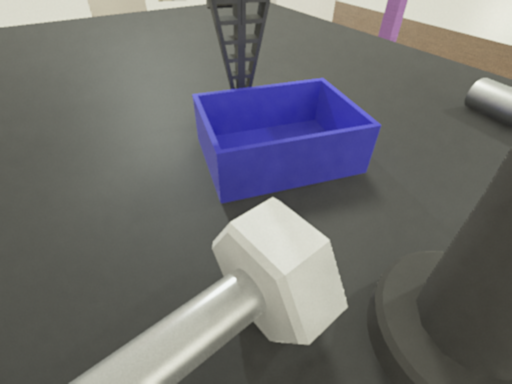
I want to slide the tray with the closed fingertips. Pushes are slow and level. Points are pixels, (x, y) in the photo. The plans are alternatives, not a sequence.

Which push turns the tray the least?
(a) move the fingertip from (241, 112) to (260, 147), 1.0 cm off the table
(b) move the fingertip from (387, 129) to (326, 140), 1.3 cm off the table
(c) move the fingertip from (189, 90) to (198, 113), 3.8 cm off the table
(b)

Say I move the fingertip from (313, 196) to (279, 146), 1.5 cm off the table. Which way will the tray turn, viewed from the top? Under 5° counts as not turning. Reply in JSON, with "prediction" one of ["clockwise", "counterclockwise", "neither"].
{"prediction": "neither"}

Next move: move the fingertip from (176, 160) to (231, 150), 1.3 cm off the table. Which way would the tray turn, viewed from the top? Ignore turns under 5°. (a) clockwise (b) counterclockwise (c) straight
c

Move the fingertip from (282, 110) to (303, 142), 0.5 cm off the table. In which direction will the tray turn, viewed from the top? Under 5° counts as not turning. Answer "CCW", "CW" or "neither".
CW

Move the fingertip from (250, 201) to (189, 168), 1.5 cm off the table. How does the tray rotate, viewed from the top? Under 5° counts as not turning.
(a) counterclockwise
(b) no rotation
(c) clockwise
c
